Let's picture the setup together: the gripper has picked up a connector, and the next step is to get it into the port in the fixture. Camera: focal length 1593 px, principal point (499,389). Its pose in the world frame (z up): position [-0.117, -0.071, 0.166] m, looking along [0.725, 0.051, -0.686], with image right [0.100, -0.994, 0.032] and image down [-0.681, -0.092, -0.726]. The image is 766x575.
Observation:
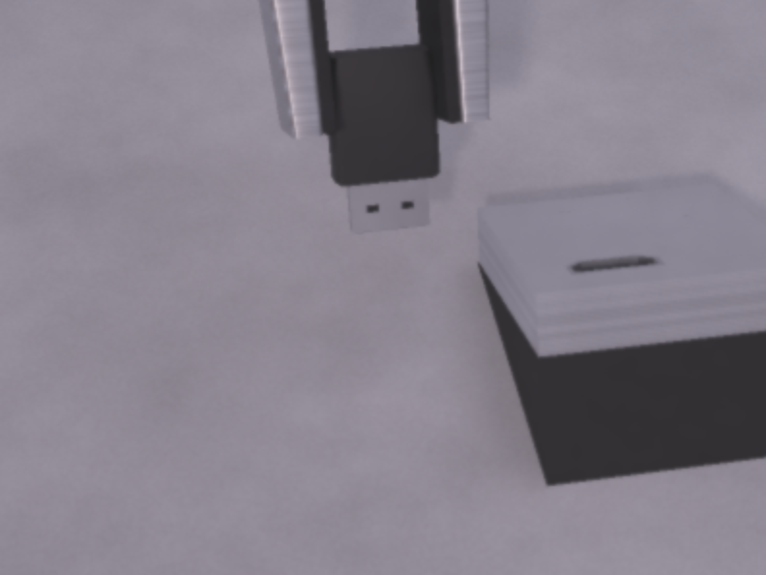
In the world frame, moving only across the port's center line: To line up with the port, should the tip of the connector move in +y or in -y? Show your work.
Move right ≈ 38.4 mm, along [0.13, -0.99, 0.07]
Move away from the camera ≈ -19.3 mm, along [0.93, 0.10, -0.35]
y: 38.4 × -0.99 + -19.3 × 0.1 = -39.9 mm
Answer: -y
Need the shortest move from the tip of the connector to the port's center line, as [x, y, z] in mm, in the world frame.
[-13.0, -39.9, 9.3]
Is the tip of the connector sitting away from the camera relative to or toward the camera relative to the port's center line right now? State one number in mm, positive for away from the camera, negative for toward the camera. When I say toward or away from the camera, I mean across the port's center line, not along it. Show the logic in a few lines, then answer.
Leading end at (389,226), port at (613,263)
Gap along the axis ≈ 2.4 mm
Pushed straight in, it lands at (390,239)
Its miss has a component of 34.3 px away from the camera
Scale that way ≈ 1.78 px/mm
Offset = 34.3 / 1.78 = 19.3 mm
Answer: 19.3
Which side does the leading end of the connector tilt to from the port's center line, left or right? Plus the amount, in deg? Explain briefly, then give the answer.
Leading end at (389,226)
30 mm back along its center line: (378,58)
If it were straight, that would be at (377,57)
The difference has a component of 1.2 px right
At about 5.85 px/mm, that's 1.2 / 5.85 = 0.2 mm
Its back end leans asin(0.2 / 30) = 0° that way
Answer: 0 deg
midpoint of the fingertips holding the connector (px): (382,124)
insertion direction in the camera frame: [0.04, 0.92, 0.39]
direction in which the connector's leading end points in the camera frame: [0.04, 0.92, 0.40]
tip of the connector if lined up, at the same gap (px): (613,250)
